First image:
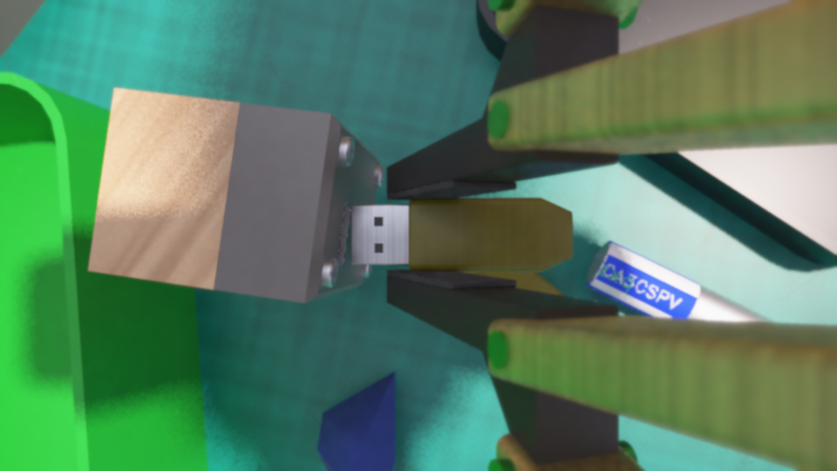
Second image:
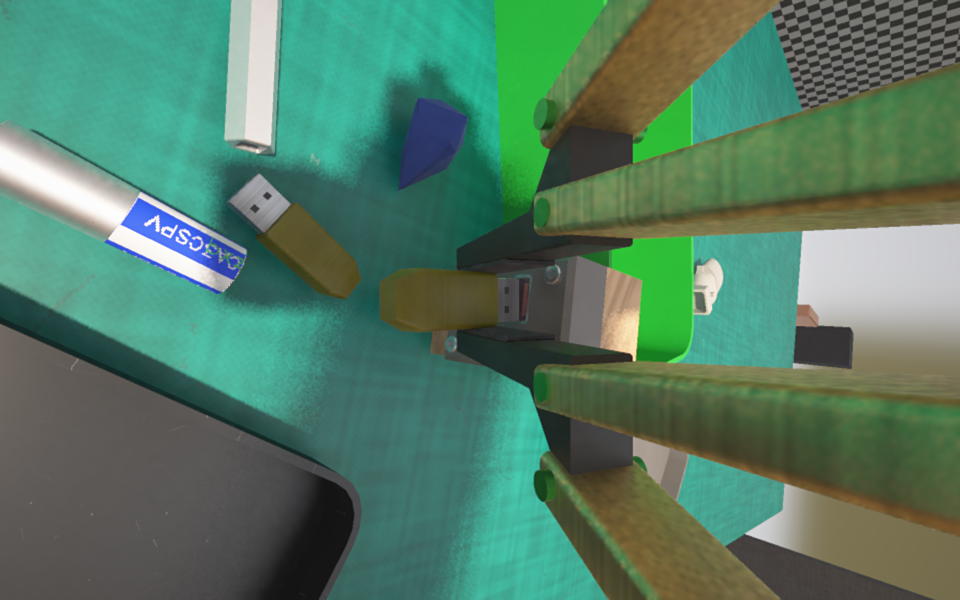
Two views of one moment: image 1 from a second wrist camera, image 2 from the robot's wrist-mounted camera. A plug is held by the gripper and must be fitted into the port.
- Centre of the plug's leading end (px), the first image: (353, 234)
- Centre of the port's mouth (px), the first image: (344, 236)
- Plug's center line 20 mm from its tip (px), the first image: (451, 234)
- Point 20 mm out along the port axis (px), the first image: (442, 249)
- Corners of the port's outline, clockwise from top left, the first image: (345, 204), (351, 206), (342, 266), (336, 267)
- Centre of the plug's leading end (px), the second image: (513, 300)
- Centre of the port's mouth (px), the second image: (520, 298)
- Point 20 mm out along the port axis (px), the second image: (472, 288)
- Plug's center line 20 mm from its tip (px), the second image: (464, 300)
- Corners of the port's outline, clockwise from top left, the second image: (516, 277), (530, 277), (525, 321), (511, 320)
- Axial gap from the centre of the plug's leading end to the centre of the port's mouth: 1 mm
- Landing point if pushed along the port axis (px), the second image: (516, 300)
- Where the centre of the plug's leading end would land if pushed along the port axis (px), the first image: (346, 233)
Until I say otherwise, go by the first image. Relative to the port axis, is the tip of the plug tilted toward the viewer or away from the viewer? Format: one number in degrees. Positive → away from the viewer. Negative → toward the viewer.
1
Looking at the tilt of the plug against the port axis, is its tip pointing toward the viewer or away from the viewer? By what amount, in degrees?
1° away
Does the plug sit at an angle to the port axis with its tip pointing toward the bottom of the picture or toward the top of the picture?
Down
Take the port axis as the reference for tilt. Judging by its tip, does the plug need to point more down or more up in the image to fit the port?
up
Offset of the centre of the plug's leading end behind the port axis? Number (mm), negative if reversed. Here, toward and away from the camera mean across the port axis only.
1
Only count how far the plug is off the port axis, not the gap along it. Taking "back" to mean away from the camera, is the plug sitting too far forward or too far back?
too far back
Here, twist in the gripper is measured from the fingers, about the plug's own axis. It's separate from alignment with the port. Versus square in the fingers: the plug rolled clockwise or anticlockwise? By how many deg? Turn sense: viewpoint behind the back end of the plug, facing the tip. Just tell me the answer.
0°
